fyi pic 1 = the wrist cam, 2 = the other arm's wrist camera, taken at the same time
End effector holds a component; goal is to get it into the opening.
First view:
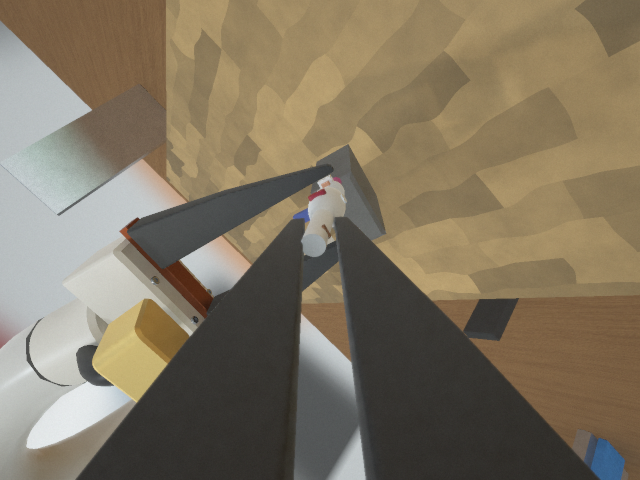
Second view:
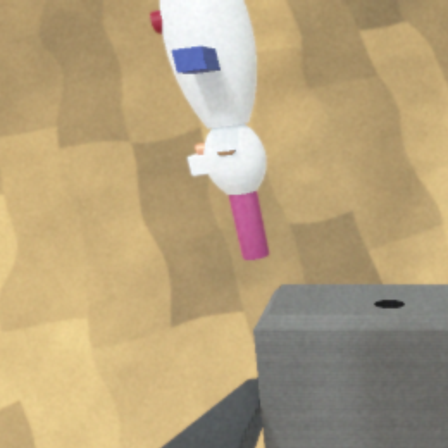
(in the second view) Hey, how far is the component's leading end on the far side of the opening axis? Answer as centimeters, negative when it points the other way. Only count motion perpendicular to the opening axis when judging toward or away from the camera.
0.9

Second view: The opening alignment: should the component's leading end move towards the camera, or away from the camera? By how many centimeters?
0.9 cm towards

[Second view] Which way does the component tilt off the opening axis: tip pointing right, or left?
Right

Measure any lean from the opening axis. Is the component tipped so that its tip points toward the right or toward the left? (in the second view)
Its tip points toward the right.

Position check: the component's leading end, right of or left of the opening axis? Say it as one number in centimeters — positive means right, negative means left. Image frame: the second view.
-2.3

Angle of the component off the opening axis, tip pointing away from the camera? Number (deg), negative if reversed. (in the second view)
2

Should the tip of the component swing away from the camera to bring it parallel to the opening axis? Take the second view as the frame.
No
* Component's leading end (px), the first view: [336, 182]
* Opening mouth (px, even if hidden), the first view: [346, 223]
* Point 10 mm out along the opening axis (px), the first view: [346, 233]
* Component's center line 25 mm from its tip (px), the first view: [329, 200]
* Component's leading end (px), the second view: [256, 256]
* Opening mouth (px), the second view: [389, 304]
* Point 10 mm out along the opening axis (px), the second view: [390, 244]
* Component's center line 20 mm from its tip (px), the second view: [229, 133]
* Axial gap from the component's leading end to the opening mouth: 0.6 cm
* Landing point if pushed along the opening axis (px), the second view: [259, 291]
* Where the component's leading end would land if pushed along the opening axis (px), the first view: [336, 177]

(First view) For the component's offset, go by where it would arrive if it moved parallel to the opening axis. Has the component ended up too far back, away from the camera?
No

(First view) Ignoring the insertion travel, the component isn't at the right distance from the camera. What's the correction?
Move it farther from the camera.
